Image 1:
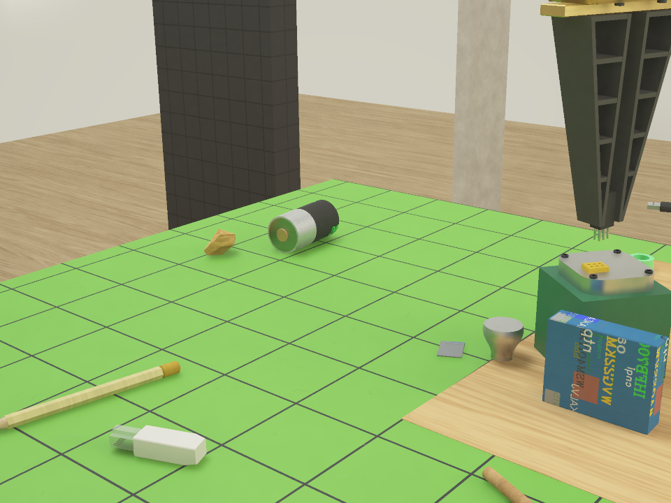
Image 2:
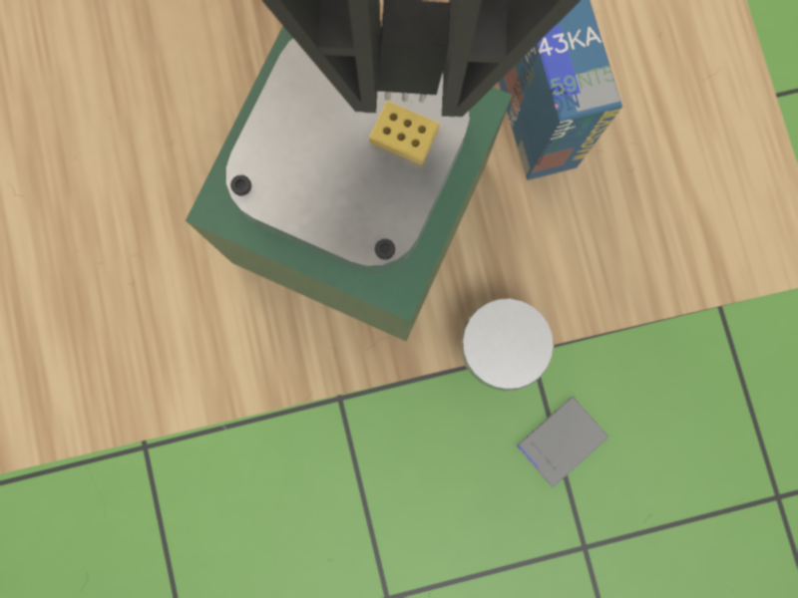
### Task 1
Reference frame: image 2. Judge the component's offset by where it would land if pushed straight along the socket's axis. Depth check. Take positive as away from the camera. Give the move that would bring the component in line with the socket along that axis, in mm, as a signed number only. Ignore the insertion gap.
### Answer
-2

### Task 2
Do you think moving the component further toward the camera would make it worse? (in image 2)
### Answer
No

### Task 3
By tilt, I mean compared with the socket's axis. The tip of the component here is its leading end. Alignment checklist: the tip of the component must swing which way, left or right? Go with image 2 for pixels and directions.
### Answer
right

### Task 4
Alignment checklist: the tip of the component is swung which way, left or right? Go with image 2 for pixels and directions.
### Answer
left

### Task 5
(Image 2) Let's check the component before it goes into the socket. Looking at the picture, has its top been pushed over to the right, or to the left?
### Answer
Right

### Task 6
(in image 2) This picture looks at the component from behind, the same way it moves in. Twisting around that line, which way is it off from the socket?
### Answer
Counterclockwise.

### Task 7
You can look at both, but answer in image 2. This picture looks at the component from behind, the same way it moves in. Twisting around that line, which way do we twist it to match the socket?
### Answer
Clockwise.

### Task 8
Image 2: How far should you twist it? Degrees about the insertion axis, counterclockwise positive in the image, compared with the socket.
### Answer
-21.6
